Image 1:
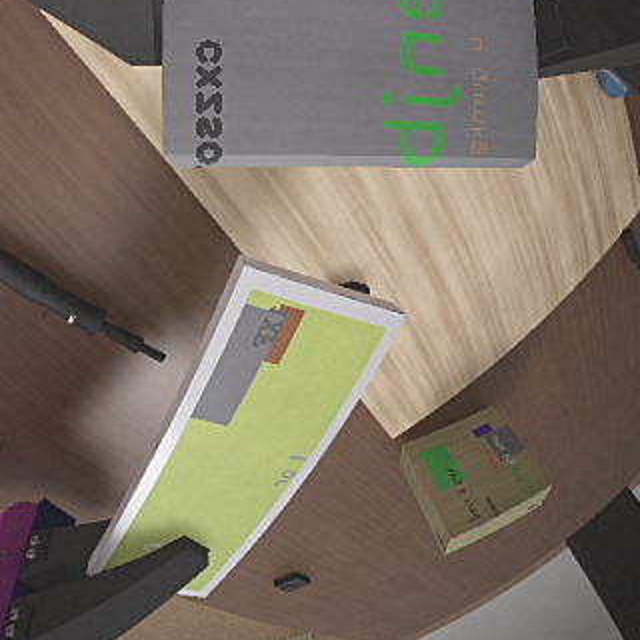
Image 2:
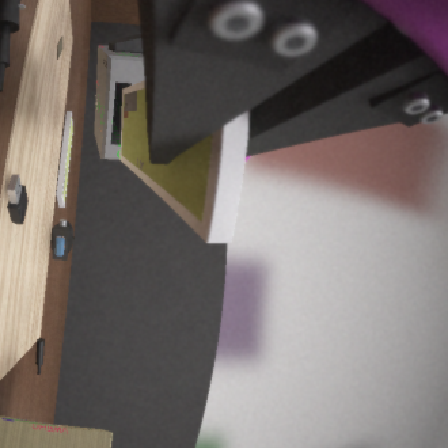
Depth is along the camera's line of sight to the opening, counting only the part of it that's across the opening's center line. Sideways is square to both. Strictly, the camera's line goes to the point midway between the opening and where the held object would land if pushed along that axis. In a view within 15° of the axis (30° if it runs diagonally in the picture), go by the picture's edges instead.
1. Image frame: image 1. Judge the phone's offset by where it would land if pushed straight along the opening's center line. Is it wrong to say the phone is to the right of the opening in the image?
Yes
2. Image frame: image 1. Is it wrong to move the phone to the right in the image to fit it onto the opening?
No
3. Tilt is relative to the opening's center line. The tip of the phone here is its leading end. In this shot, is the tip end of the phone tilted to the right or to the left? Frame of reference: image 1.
It's tilted to the right.
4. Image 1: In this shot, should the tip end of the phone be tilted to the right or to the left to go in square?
It should be tilted to the left.
